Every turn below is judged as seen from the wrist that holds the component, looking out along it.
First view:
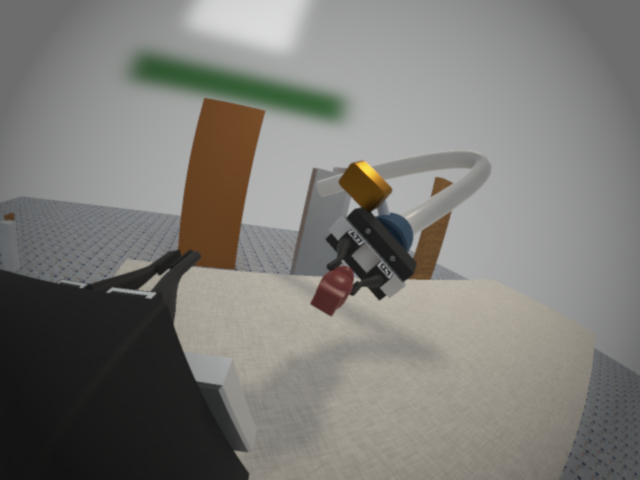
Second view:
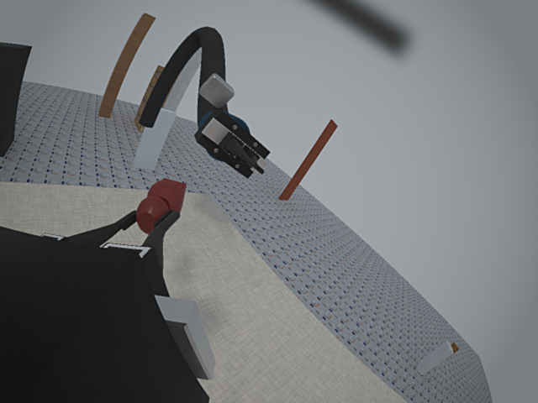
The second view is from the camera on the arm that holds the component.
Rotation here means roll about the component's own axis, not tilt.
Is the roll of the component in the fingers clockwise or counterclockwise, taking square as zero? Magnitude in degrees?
19° clockwise

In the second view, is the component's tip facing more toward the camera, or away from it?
away

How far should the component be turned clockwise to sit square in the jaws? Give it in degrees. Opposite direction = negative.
-19

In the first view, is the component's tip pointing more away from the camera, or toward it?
toward
